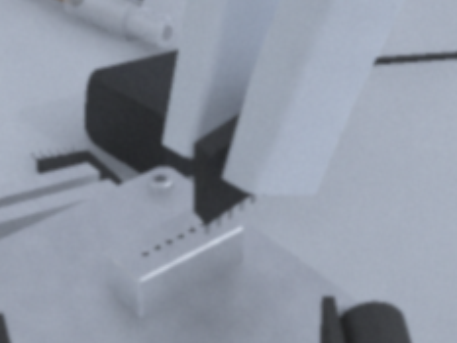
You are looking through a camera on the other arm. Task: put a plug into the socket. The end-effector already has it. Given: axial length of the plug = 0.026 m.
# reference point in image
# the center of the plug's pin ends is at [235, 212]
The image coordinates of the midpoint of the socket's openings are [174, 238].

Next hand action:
Swing the plug's rear end 21° away from the camera, pivoting on its leading end. Shift the plug 10.7 mm left and 2.5 mm toward the camera. Then push it straight in.

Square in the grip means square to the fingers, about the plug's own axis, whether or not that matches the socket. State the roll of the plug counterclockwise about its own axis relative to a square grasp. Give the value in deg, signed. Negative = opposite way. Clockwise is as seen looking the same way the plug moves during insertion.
-3

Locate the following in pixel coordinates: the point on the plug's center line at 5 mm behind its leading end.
[237, 197]

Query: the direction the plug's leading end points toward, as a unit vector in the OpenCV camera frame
[0.01, 0.49, 0.87]

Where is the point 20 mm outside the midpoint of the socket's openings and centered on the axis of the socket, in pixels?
[169, 140]

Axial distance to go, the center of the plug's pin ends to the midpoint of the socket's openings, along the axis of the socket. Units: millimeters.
3.3 mm

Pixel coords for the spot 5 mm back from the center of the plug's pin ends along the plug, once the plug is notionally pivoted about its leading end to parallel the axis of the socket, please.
[236, 189]

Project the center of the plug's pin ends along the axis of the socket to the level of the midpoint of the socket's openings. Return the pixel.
[235, 227]
